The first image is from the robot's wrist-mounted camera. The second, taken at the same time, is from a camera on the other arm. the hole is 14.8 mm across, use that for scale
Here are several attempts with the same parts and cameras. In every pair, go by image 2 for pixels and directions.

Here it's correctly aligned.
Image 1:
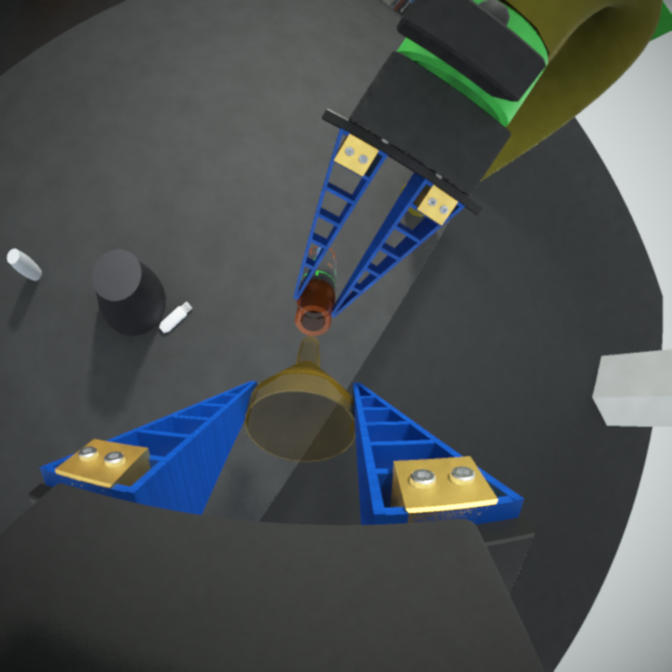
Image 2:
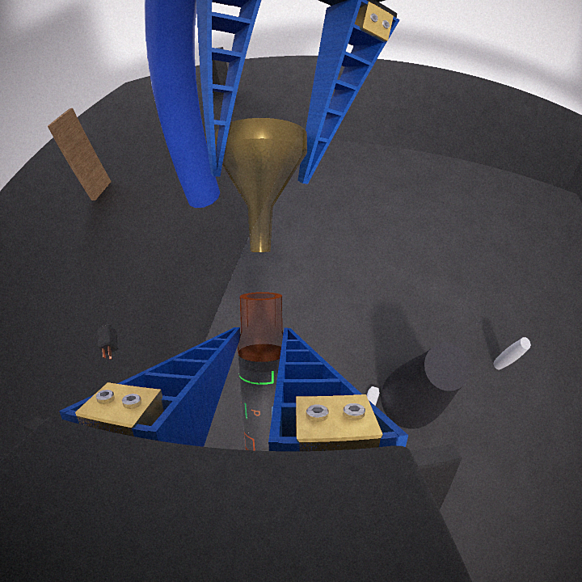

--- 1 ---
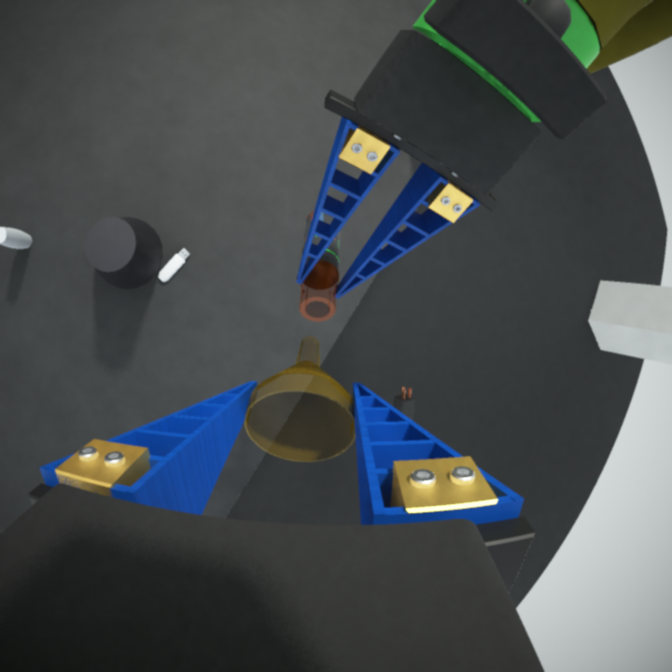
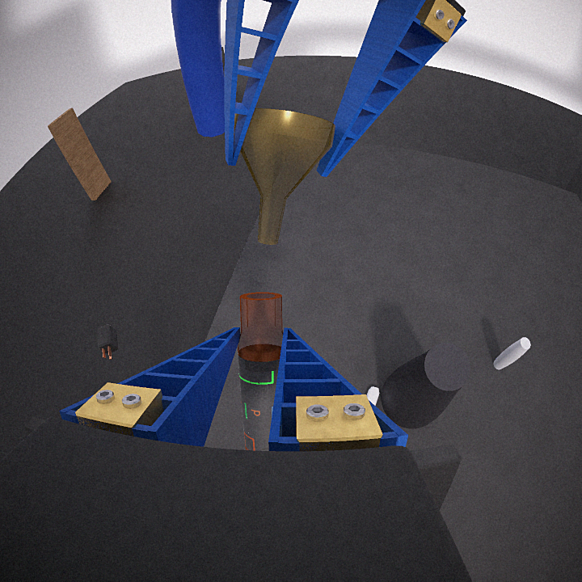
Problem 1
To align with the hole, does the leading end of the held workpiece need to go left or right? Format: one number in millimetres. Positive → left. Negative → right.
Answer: 3.7
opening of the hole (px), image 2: [260, 295]

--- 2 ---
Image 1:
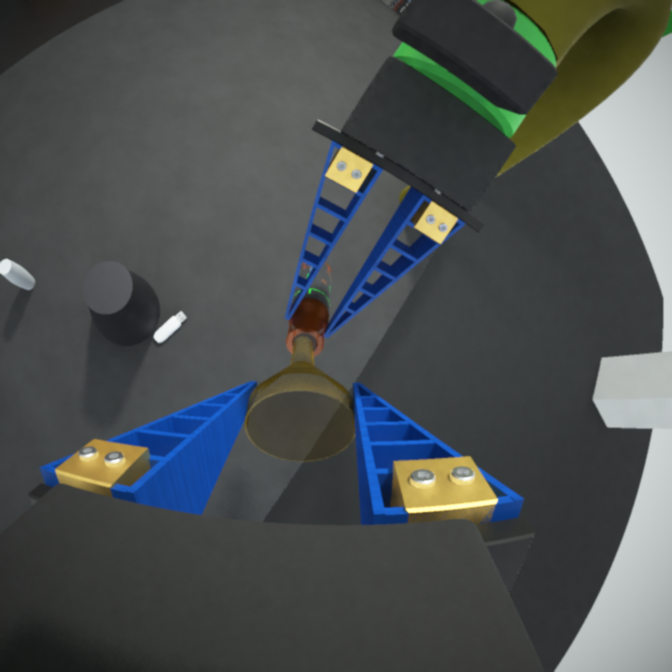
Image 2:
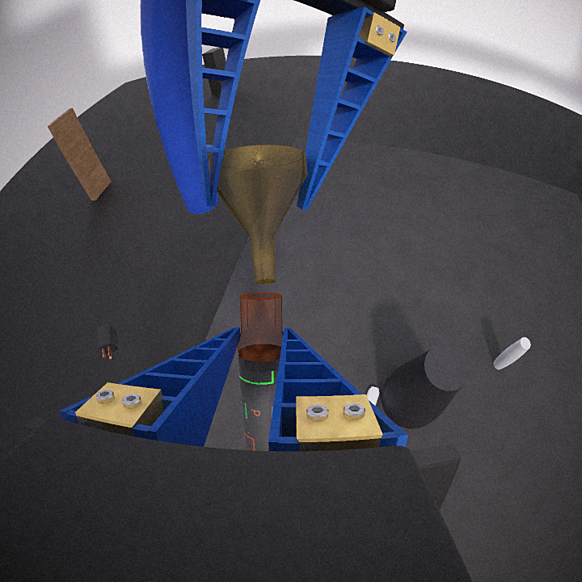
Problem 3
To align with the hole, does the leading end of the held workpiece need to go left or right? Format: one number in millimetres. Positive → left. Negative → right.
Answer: 2.3
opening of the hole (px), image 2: [260, 295]

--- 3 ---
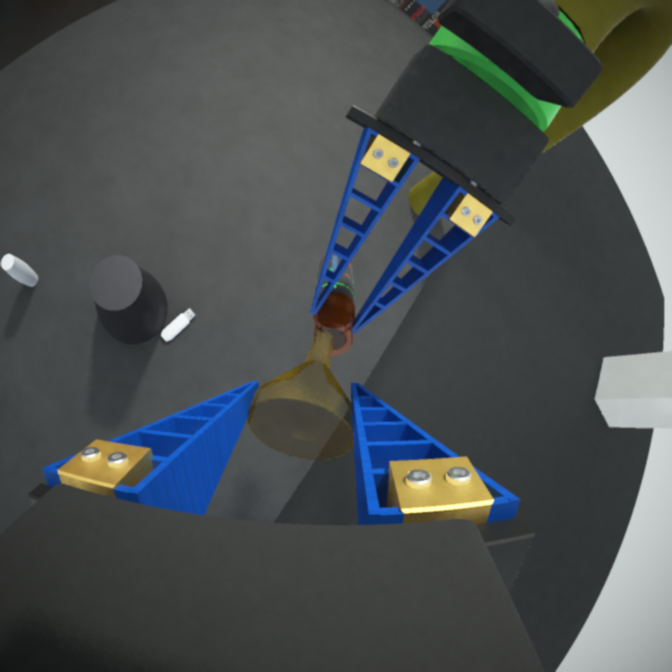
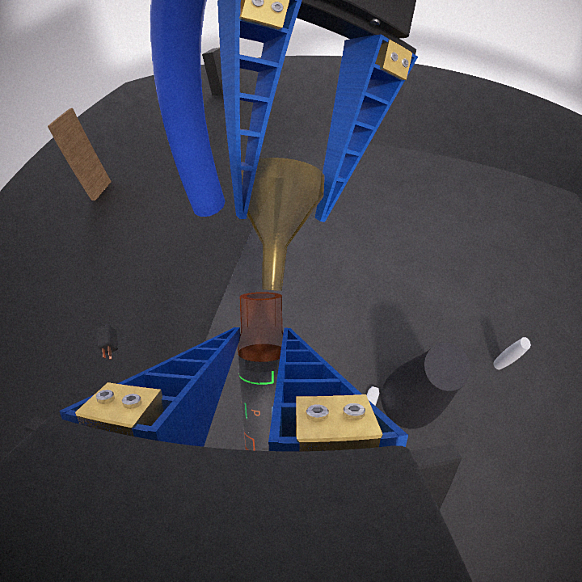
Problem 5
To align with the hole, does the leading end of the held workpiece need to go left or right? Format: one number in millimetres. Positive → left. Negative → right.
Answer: 5.6
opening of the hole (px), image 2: [260, 295]

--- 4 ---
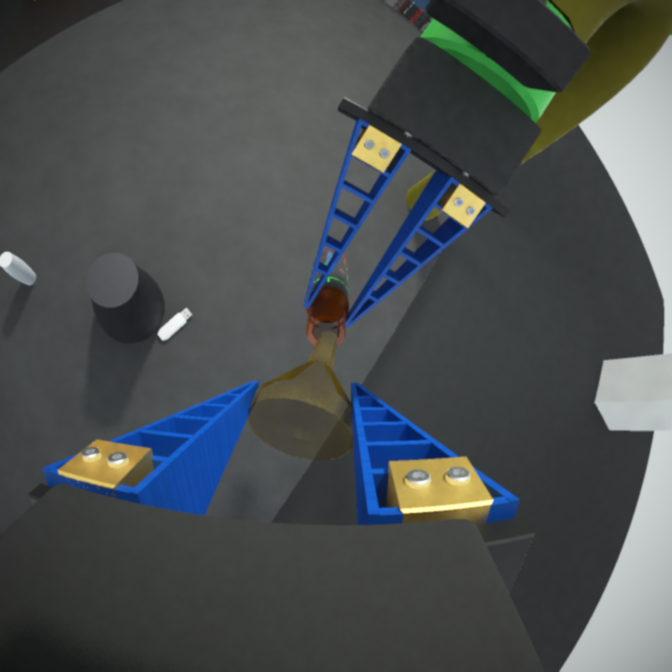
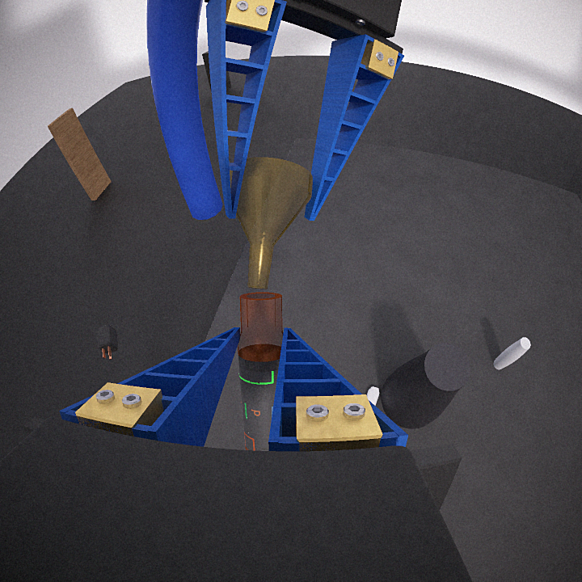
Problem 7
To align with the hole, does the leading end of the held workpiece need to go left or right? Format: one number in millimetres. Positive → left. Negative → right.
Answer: -1.7
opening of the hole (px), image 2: [260, 295]

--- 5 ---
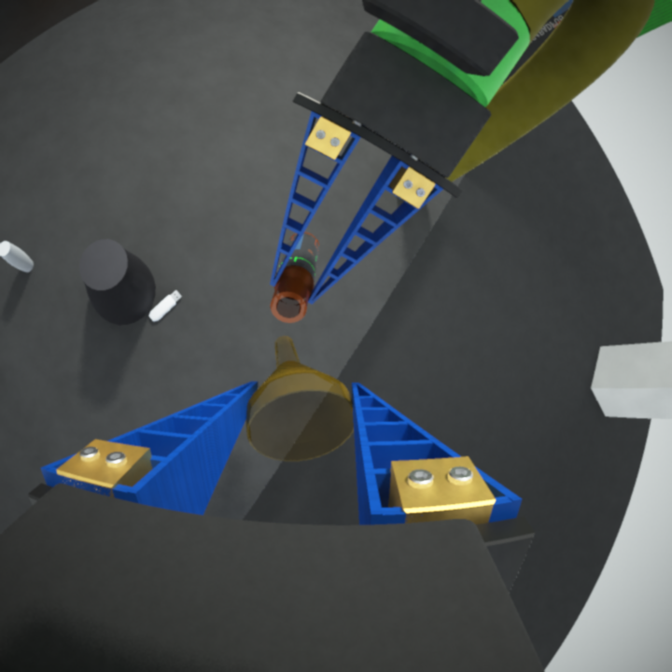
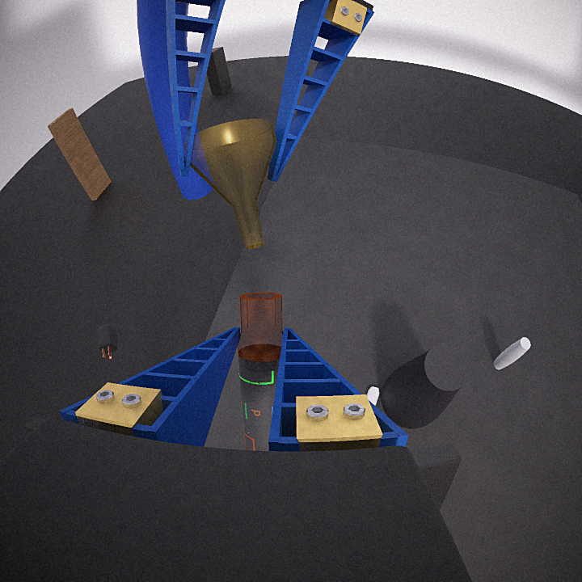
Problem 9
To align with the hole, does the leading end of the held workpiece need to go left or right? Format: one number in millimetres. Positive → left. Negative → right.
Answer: -2.7
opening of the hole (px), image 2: [260, 295]
